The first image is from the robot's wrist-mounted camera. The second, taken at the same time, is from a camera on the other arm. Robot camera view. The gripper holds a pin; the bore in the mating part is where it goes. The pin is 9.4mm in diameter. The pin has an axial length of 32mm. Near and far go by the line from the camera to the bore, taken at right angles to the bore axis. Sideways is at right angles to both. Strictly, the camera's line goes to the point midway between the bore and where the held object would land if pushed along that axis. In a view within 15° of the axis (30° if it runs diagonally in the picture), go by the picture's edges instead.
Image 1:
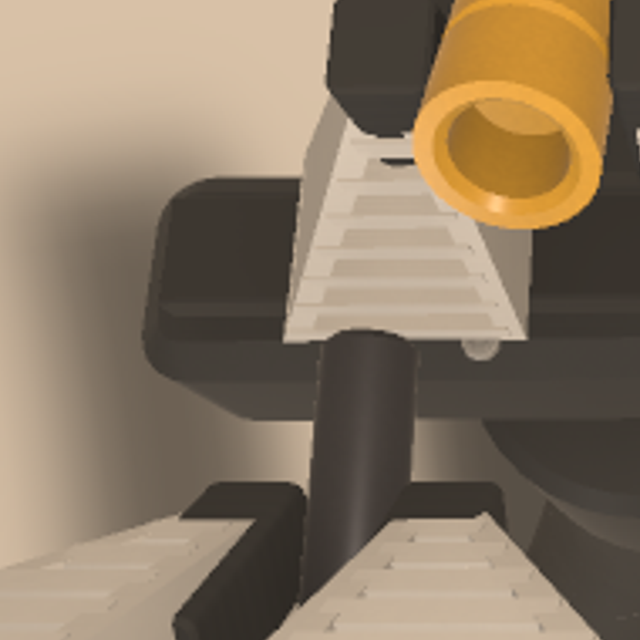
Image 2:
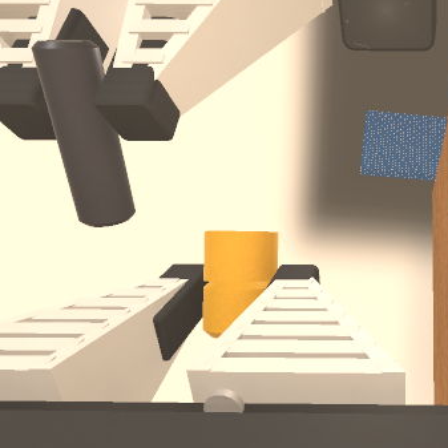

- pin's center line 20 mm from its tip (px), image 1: (356,538)
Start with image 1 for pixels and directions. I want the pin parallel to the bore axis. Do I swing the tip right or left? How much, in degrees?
right, 11 deg
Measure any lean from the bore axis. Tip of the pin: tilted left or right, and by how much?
Left by 11°
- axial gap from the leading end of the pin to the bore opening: 2 mm
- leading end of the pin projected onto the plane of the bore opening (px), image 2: (108,228)
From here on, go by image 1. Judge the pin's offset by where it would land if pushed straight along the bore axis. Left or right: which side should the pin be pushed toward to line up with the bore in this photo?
right
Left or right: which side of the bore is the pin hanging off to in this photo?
left
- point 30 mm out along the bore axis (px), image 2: (244,105)
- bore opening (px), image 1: (507,159)
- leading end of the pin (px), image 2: (109,219)
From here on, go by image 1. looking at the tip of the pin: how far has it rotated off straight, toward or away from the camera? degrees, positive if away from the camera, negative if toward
-22°
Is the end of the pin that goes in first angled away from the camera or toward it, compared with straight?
toward
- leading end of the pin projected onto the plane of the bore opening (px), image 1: (374,328)
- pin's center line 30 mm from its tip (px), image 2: (68,55)
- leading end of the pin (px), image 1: (371,340)
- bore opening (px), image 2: (242,231)
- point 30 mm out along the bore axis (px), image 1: (442,426)
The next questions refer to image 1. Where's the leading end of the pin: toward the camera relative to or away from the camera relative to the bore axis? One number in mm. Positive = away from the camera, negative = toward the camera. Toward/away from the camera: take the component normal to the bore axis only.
27
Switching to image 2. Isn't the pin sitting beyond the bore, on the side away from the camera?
No
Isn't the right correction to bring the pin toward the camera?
No
